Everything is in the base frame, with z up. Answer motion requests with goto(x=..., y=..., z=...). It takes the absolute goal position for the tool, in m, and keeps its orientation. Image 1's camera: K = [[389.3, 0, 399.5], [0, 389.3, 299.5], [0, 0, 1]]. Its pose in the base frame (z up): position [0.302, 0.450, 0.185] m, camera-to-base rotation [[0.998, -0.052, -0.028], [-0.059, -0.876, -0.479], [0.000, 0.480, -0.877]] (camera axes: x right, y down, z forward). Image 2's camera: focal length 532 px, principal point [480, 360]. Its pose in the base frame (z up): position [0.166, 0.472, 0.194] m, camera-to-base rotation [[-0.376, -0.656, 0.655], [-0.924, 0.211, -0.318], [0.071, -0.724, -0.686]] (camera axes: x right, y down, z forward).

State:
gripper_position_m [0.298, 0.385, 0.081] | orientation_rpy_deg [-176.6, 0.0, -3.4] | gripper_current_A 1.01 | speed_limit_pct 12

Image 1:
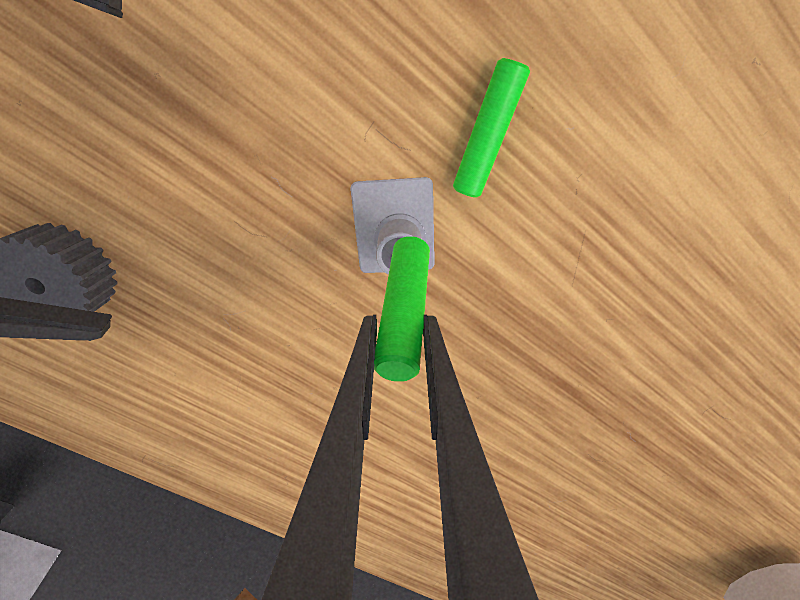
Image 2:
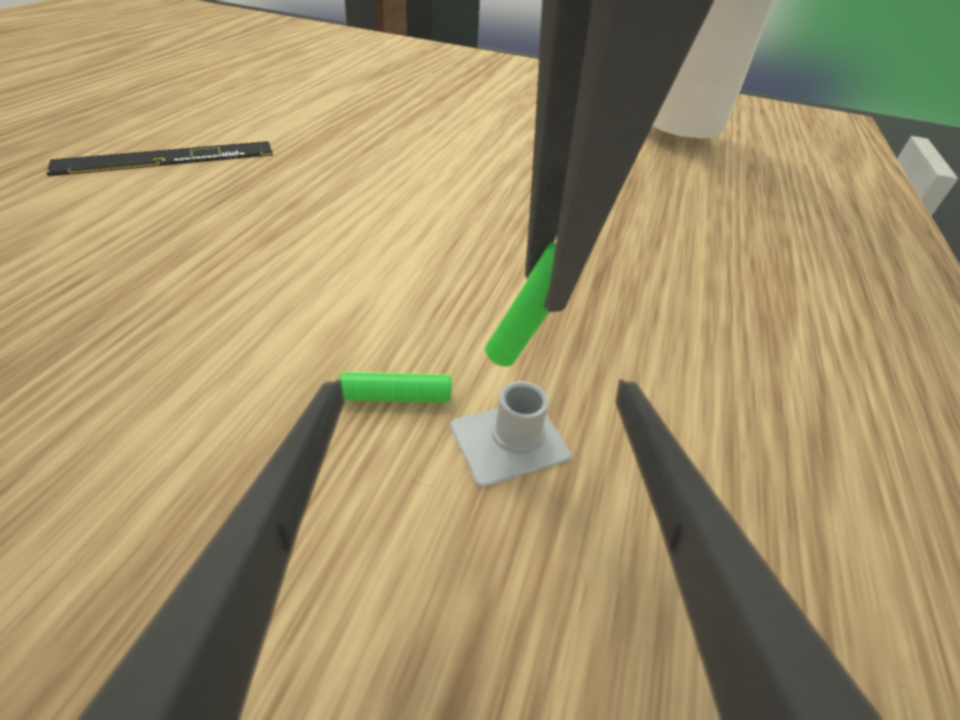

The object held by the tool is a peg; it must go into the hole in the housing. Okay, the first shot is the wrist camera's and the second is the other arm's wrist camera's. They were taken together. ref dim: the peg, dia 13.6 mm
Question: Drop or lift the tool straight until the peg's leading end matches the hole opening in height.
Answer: goto(x=0.298, y=0.385, z=0.057)
